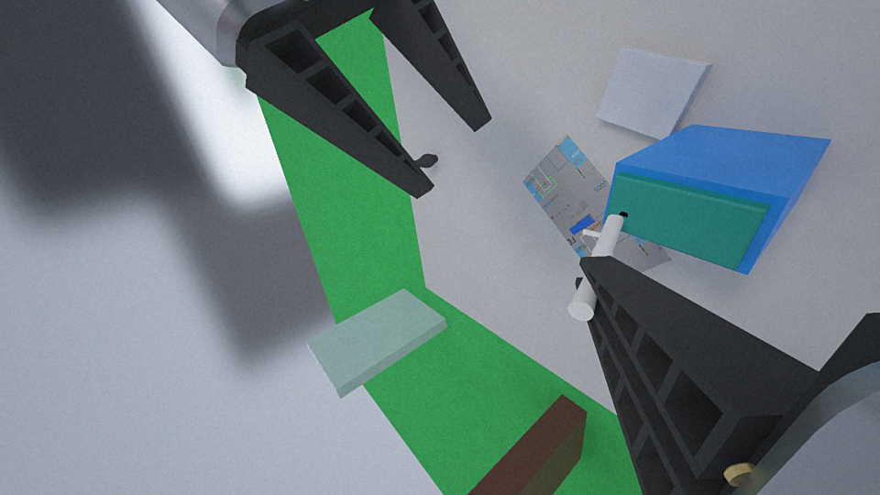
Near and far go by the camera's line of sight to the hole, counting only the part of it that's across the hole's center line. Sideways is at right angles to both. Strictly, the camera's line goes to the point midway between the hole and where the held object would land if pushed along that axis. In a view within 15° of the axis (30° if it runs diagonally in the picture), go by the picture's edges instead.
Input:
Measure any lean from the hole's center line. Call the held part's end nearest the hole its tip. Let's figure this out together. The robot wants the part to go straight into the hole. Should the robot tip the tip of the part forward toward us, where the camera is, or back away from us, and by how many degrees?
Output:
Forward toward us, 13 degrees.

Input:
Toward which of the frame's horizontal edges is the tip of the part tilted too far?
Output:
Toward the top edge

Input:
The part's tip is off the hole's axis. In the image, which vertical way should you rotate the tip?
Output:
Down

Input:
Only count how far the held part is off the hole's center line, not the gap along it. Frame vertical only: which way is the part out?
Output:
Toward the top

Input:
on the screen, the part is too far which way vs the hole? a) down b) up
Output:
b
